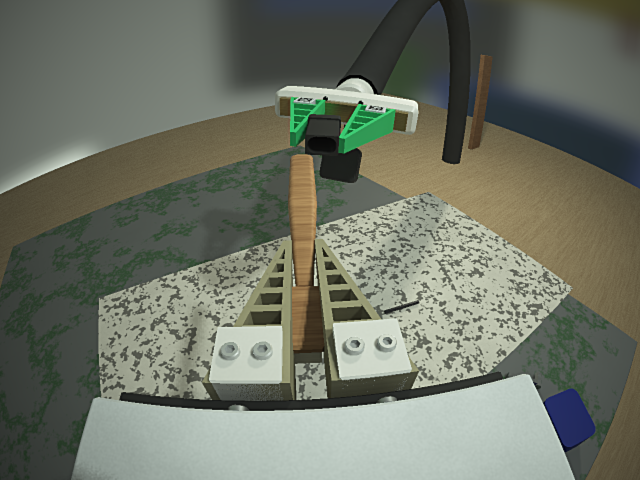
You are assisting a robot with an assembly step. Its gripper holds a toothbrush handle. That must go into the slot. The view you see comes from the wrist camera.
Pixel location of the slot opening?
(321, 145)
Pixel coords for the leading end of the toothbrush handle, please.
(301, 157)
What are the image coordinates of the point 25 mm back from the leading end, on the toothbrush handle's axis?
(301, 175)
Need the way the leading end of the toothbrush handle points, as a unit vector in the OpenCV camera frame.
[-0.07, -0.62, 0.78]
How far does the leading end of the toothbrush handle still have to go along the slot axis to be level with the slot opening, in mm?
25.4 mm
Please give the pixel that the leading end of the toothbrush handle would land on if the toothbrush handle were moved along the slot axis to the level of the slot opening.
(305, 142)
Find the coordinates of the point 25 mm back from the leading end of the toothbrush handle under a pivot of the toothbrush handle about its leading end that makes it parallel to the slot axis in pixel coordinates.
(297, 175)
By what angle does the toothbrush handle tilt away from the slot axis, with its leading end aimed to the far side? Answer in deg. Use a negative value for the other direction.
1
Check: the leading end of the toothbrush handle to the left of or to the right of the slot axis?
Left
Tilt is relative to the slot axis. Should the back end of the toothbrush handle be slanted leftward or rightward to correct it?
It should be slanted leftward.
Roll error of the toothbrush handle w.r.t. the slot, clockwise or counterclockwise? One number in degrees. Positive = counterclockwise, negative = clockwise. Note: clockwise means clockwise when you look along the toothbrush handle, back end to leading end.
2
